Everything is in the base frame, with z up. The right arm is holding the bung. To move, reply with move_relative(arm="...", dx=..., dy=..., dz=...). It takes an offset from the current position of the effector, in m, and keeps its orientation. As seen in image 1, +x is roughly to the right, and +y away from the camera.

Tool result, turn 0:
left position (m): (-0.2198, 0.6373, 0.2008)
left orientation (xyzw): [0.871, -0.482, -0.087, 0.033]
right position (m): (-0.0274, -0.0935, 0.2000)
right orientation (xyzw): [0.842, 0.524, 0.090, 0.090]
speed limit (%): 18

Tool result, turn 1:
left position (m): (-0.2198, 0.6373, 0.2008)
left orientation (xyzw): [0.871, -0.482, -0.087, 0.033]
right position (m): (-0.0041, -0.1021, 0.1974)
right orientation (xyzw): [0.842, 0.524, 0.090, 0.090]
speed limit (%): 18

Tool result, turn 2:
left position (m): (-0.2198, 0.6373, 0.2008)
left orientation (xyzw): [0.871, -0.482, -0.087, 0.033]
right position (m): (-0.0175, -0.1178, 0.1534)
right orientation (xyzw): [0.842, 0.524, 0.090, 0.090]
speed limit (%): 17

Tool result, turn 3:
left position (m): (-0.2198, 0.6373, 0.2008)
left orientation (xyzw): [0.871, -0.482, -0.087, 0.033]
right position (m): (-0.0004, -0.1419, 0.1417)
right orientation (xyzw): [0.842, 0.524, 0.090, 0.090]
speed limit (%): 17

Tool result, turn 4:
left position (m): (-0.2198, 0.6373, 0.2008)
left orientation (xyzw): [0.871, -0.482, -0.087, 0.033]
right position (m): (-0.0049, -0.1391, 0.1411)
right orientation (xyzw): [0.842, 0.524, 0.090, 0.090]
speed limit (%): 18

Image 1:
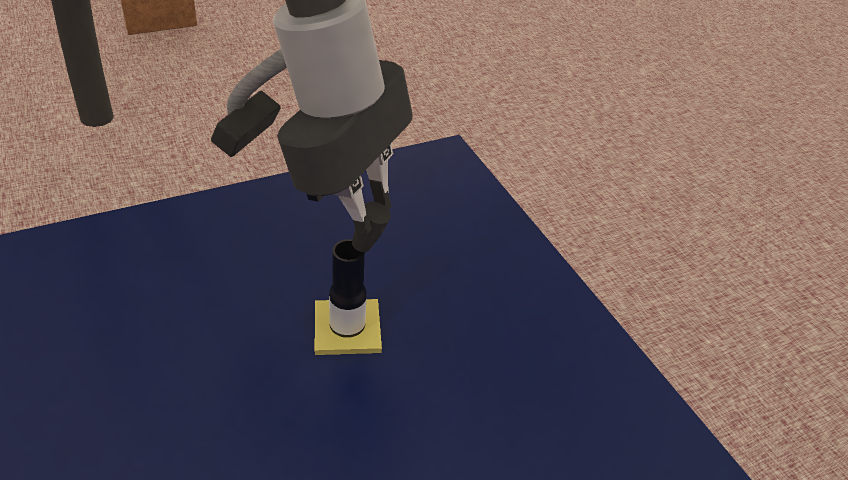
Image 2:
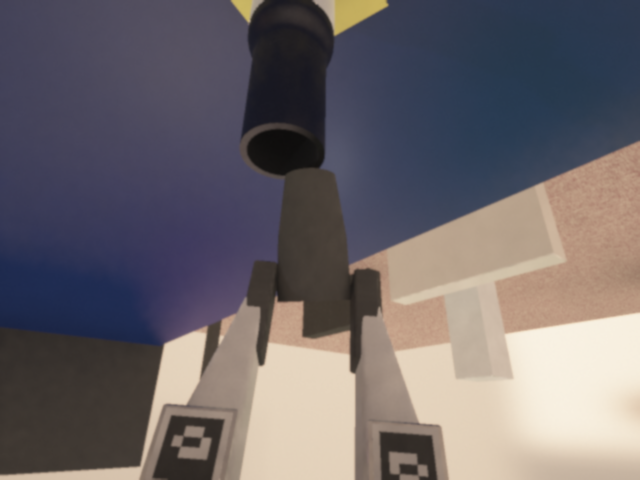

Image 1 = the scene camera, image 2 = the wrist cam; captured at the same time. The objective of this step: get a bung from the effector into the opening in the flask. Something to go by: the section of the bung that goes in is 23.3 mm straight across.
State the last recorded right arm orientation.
[0.842, 0.524, 0.090, 0.090]

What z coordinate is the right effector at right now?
0.1411 m

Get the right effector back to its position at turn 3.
move_relative(arm="right", dx=0.0045, dy=-0.0028, dz=0.0006)
